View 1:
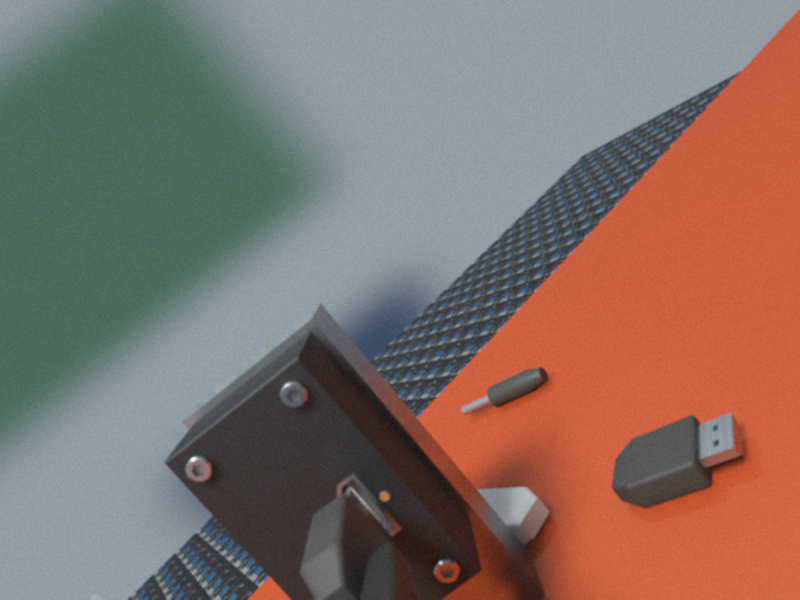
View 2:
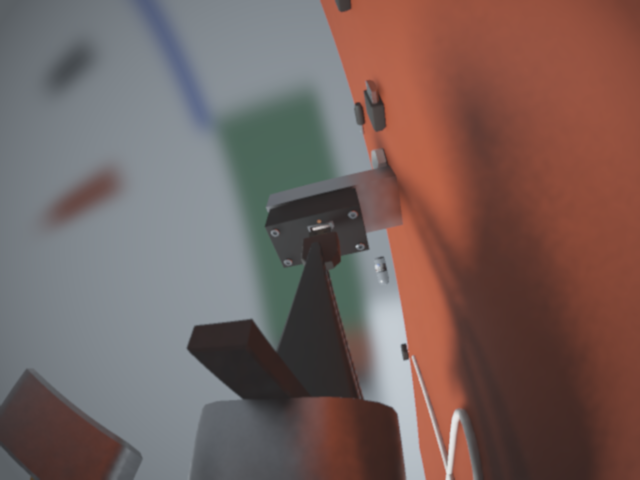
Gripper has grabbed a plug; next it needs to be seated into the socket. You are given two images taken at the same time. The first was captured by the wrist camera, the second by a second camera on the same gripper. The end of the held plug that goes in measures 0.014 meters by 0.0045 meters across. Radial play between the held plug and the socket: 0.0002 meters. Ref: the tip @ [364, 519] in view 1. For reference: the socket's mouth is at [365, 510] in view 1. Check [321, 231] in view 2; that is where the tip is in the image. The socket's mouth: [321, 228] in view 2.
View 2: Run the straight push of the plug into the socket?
Yes. It's lined up and straight, so push it straight in.
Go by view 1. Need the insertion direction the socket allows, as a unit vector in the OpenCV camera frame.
[-0.01, -0.19, 0.98]
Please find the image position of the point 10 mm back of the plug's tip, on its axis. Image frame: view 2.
[321, 241]
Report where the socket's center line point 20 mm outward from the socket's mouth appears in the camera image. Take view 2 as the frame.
[321, 247]
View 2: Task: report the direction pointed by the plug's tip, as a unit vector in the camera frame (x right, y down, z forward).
[0.00, -0.59, 0.81]
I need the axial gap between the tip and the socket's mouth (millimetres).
4.0 mm
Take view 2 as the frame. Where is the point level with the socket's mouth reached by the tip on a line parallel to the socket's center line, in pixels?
[321, 228]
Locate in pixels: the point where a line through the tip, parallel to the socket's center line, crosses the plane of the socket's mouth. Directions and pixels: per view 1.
[364, 509]
